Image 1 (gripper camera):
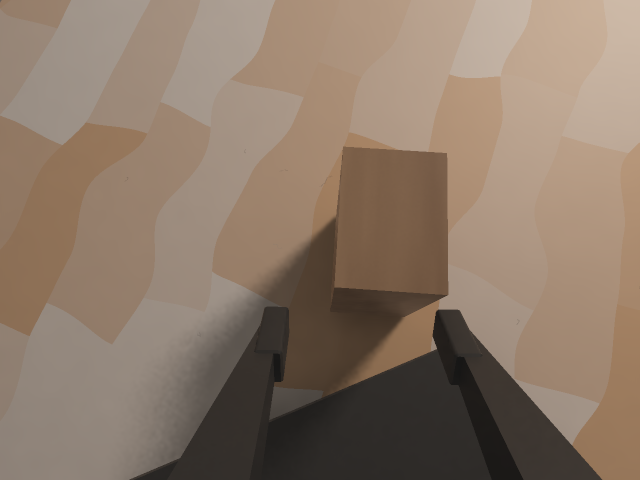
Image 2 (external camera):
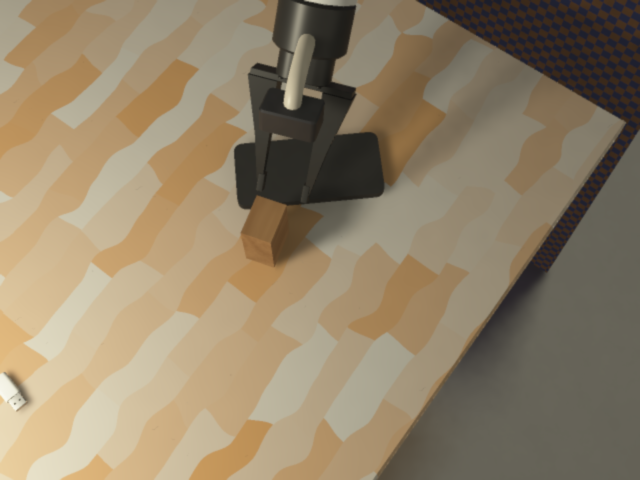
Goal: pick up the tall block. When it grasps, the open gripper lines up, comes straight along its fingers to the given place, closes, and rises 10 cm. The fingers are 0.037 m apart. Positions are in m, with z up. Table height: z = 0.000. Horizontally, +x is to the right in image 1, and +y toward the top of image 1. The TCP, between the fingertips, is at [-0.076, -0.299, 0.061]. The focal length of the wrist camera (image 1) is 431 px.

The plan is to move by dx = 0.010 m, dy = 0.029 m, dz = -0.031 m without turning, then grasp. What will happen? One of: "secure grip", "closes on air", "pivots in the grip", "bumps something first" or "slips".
secure grip
